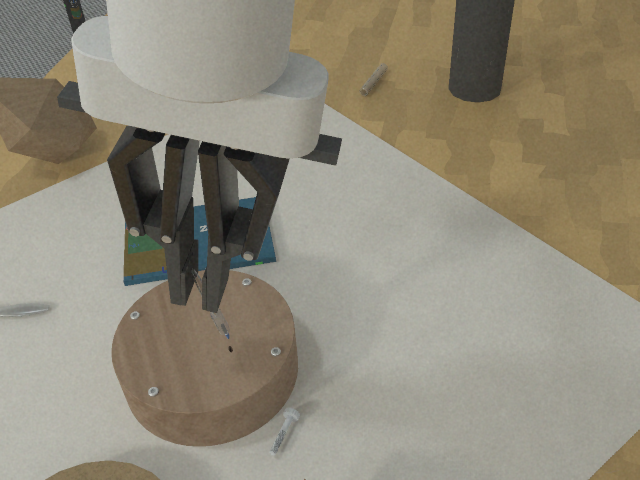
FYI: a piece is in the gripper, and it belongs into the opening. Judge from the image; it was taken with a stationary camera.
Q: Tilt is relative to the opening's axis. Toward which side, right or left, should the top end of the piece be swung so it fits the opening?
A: right

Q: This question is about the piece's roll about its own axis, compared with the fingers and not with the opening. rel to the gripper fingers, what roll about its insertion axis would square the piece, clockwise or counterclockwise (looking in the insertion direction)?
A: clockwise

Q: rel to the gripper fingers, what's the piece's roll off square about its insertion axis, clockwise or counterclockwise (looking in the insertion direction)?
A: counterclockwise

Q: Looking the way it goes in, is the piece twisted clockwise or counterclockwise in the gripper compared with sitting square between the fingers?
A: It's twisted counterclockwise in the gripper.

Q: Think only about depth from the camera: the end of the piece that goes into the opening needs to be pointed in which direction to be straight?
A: Toward the camera

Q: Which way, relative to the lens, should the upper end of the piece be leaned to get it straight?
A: Away from the lens

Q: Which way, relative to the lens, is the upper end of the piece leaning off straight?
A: Toward the lens

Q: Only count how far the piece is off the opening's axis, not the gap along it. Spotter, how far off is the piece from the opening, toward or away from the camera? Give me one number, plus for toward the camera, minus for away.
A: +1 mm

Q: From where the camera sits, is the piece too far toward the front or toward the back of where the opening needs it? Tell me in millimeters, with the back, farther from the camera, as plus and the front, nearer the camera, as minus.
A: -1 mm

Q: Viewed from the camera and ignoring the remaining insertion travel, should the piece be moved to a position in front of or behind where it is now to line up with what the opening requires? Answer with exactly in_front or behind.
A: behind
